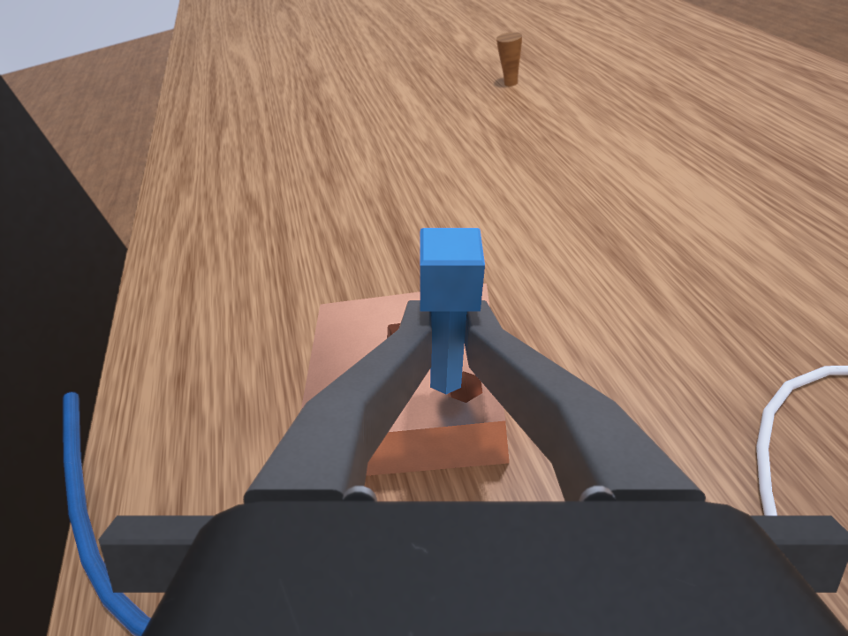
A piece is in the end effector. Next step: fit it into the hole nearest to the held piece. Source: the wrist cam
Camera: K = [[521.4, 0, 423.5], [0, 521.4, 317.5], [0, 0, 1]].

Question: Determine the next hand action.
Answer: Swing the piece's tail end 10° left, pivoting on its tip. Move the piece 6.7 mm right and 1.8 mm away from the camera. Then push it straight in.

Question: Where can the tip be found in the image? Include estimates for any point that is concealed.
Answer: [445, 381]

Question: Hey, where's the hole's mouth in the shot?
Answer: [464, 386]

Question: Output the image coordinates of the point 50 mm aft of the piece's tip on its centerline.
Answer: [450, 274]

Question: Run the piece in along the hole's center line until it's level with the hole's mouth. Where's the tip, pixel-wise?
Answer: [448, 393]
